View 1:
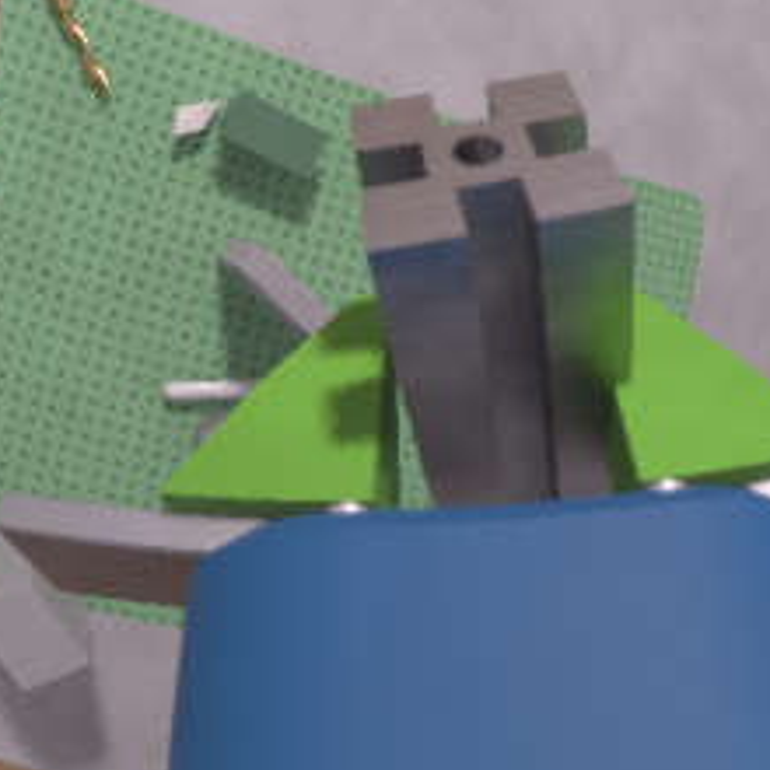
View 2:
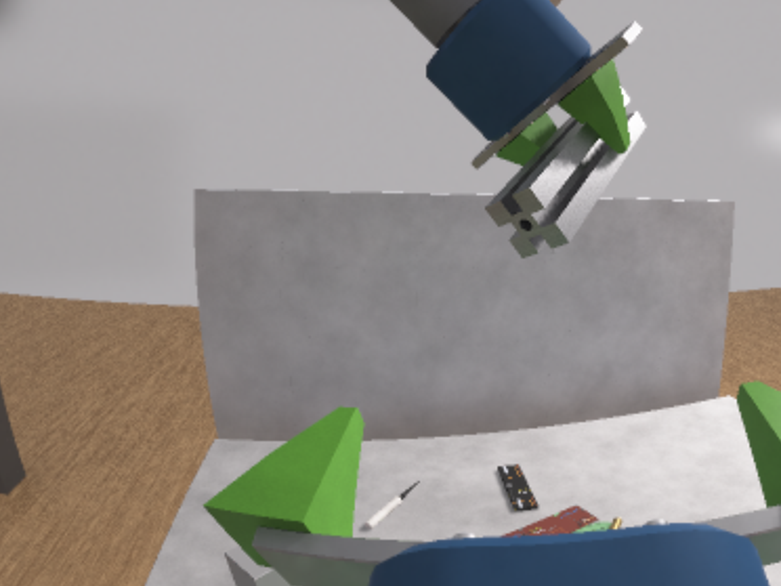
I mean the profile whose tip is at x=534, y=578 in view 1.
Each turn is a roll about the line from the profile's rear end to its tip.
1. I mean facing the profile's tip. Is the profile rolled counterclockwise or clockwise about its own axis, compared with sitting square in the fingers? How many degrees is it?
8° clockwise

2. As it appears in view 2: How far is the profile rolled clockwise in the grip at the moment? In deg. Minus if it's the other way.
8
